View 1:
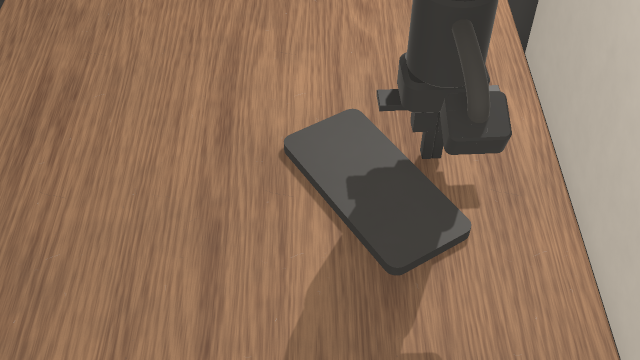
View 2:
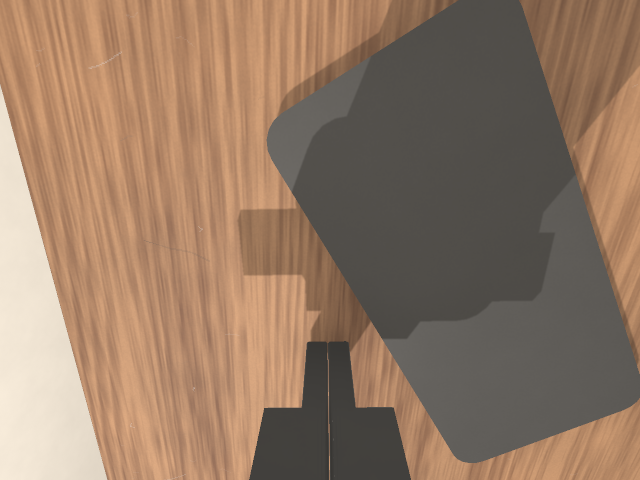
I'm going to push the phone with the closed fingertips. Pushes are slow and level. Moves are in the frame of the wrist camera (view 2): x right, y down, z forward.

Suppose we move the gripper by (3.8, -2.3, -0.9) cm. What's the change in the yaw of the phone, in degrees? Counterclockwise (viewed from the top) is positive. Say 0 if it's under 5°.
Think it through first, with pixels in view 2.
The push goes from (327, 353) to (431, 299).
In view 2, it goes mostly right.
The center of mass is at (473, 279).
The push's line passes through the center of mass.
Pushing right, through the center of mass, slides it with almost no turn.
Answer: 0

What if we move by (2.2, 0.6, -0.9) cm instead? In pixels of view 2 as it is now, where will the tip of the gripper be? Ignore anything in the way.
(388, 377)
